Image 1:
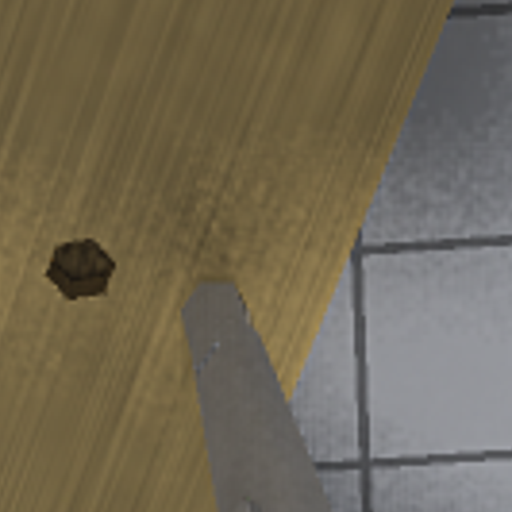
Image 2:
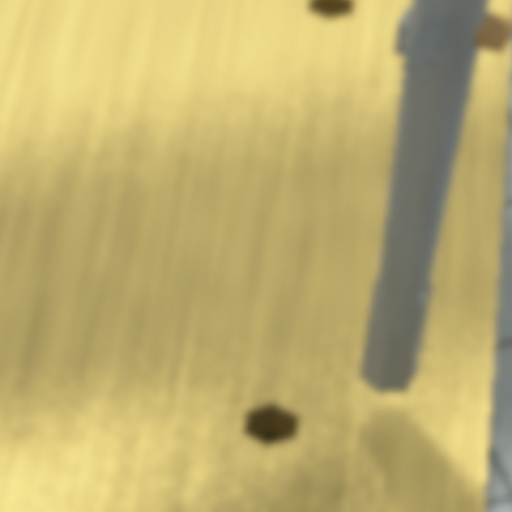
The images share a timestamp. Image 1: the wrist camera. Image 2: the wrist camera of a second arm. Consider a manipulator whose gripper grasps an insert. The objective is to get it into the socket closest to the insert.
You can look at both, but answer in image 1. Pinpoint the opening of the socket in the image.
(80, 270)
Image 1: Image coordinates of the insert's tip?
(214, 309)
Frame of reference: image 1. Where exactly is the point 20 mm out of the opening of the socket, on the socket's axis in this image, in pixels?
(74, 383)
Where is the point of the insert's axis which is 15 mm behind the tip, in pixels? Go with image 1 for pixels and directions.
(239, 396)
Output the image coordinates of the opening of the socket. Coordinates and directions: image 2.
(271, 423)
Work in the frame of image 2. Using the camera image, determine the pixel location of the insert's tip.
(387, 376)
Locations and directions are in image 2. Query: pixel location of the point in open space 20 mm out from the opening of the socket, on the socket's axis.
(273, 259)
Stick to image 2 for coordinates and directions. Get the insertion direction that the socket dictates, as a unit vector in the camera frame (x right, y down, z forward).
[-0.01, 0.66, 0.75]
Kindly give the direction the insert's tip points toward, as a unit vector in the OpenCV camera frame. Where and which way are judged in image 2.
[-0.09, 0.67, 0.73]
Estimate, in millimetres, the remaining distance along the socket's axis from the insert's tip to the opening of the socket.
5 mm
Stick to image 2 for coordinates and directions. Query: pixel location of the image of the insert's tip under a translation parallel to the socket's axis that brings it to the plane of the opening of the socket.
(385, 415)
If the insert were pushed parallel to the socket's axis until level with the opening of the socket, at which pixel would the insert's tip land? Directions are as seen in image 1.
(212, 283)
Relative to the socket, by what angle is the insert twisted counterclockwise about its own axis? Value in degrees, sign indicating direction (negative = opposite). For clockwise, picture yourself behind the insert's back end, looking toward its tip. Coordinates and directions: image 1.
-14
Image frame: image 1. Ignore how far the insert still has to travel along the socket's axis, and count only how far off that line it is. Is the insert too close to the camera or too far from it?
Too far
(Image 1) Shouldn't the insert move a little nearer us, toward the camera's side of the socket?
Yes
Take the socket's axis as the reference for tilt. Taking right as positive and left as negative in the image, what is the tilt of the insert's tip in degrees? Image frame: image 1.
-5°
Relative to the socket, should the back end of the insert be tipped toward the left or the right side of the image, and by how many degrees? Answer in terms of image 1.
Toward the left side, 5 degrees
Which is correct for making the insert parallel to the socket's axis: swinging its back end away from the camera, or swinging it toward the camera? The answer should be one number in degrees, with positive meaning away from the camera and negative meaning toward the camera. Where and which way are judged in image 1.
0
